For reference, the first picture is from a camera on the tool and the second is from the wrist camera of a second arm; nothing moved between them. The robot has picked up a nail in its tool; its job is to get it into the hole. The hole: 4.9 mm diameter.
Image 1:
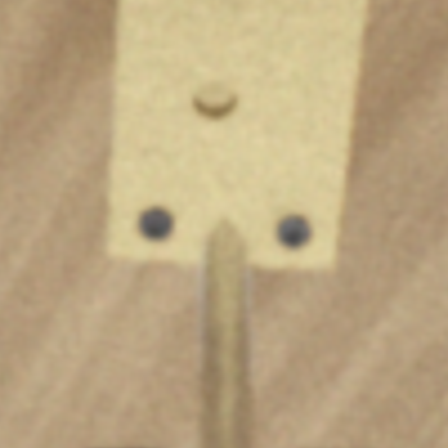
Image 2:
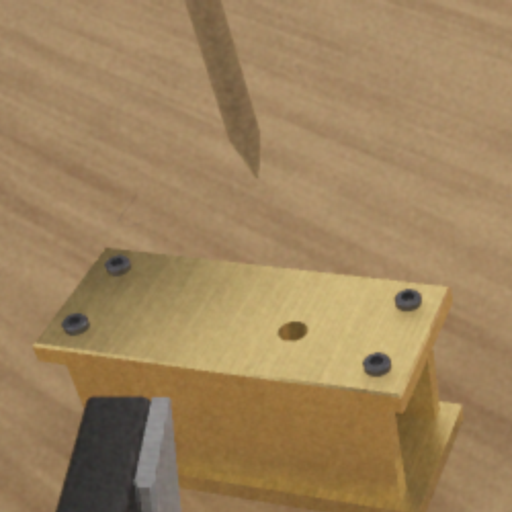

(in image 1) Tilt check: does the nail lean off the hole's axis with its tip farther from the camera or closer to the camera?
farther

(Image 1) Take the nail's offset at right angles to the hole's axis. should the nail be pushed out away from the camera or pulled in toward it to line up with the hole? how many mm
pushed out away from the camera, 0.8 mm

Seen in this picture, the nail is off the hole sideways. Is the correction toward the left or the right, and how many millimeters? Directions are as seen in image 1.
Toward the left, 1.0 mm

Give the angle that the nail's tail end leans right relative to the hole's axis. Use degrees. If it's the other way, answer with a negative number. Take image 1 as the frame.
0
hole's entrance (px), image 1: (215, 100)
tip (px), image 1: (224, 218)
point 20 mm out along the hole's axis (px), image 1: (214, 189)
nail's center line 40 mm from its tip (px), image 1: (227, 438)
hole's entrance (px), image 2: (292, 331)
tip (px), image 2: (257, 177)
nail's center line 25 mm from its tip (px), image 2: (205, 7)
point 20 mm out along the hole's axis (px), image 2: (269, 224)
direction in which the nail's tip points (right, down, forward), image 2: [0.18, 0.66, 0.73]
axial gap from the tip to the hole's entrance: 27.3 mm
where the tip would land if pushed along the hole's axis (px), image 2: (289, 327)
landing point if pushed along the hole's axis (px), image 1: (223, 93)

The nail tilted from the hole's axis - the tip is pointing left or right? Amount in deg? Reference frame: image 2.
right, 4°

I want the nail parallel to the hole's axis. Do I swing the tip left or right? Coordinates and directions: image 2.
left
